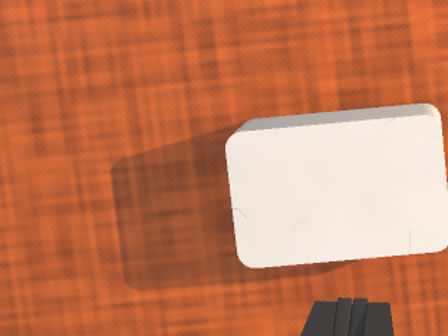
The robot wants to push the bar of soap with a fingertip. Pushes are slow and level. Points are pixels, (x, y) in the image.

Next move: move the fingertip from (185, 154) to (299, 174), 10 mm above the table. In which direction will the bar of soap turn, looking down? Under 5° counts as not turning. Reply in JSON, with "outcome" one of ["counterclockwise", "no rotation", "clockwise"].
{"outcome": "no rotation"}
